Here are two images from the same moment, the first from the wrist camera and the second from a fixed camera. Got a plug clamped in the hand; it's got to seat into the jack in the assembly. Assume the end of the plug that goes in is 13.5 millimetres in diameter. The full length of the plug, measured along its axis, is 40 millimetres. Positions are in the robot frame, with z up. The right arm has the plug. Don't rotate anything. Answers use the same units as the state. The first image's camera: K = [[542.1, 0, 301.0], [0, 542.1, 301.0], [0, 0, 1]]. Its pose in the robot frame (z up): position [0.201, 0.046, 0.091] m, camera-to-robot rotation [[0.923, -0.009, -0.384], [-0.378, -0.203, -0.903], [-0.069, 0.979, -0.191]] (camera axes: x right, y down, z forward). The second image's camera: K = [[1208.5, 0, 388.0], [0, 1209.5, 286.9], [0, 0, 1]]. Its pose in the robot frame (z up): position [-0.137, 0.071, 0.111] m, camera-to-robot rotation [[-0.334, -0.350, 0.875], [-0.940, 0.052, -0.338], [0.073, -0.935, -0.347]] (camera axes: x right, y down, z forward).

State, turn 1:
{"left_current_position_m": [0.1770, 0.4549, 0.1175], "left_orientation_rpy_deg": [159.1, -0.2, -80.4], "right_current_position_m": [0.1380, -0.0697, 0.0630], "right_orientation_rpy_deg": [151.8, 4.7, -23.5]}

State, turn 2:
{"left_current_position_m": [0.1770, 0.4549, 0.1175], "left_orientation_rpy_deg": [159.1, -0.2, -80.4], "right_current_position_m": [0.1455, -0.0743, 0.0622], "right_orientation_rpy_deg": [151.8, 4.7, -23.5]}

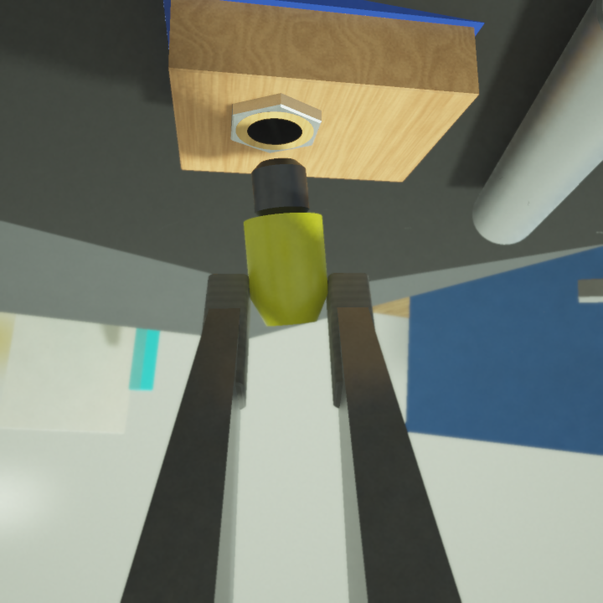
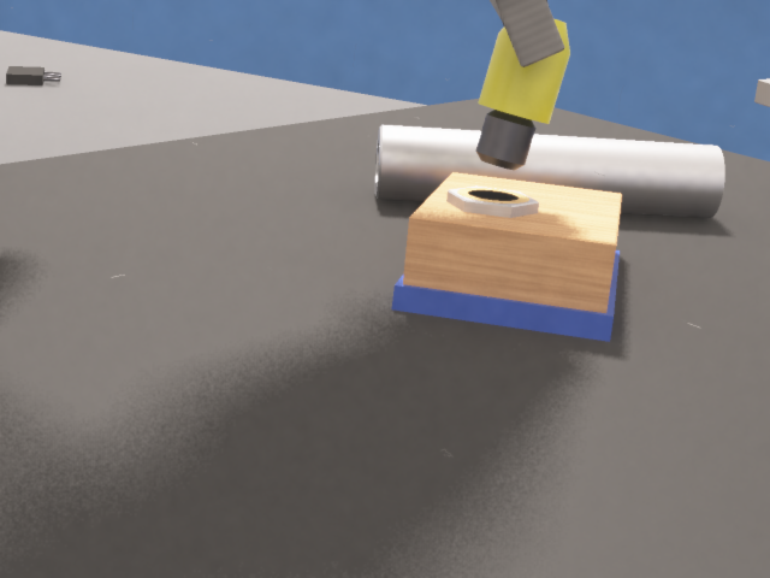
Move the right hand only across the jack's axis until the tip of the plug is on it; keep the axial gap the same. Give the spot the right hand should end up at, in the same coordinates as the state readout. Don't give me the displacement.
[0.1450, -0.0737, 0.0623]
